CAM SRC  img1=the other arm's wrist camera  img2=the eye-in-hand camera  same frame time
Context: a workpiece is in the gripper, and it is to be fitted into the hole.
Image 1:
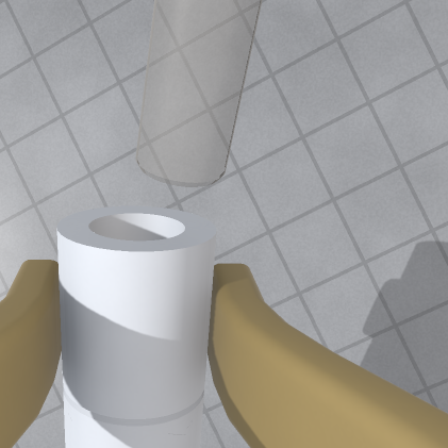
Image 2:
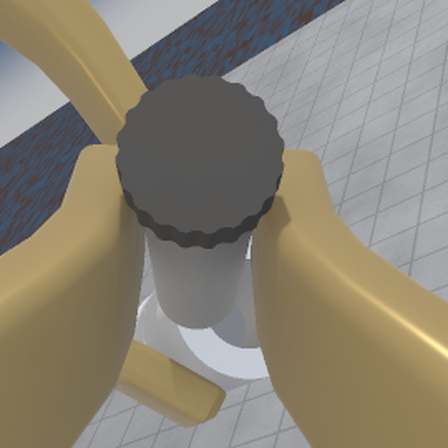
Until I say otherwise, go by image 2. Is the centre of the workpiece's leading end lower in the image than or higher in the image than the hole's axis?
lower
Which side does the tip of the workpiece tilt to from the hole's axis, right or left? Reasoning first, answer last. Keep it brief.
Tip at (197, 290)
50 mm back along its center line: (199, 203)
If it were straight, that would be at (293, 209)
The difference has a component of 91.4 px left
At about 8.13 px/mm, that's 91.4 / 8.13 = 11.2 mm
Its back end leans asin(11.2 / 50) = 13° that way, so its tip points right
Answer: right
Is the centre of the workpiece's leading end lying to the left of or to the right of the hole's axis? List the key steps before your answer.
Tip at (197, 290), hole at (247, 303)
Gap along the axis ≈ 12.0 mm
Pushed straight in, it lands at (181, 303)
Its miss has a component of 65.6 px left
Scale that way ≈ 5.33 px/mm
Offset = 65.6 / 5.33 = 12.3 mm
Answer: left
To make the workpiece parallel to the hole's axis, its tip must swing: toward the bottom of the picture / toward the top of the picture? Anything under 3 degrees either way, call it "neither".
neither
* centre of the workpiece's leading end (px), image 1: (179, 169)
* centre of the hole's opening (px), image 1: (136, 226)
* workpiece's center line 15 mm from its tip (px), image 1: (197, 65)
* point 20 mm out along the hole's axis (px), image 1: (139, 105)
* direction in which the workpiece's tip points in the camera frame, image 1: [-0.12, 0.80, 0.59]
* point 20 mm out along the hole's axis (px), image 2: (281, 281)
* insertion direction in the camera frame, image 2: [-0.26, 0.25, 0.93]
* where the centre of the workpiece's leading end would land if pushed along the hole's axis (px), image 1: (176, 245)
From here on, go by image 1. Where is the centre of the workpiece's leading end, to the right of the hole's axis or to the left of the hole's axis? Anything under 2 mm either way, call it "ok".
right
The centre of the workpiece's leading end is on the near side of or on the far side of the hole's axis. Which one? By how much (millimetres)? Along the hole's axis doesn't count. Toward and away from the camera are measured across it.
near side, 10.4 mm
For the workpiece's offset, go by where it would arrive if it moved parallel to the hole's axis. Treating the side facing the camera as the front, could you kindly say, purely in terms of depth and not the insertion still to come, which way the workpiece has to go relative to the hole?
Toward the back
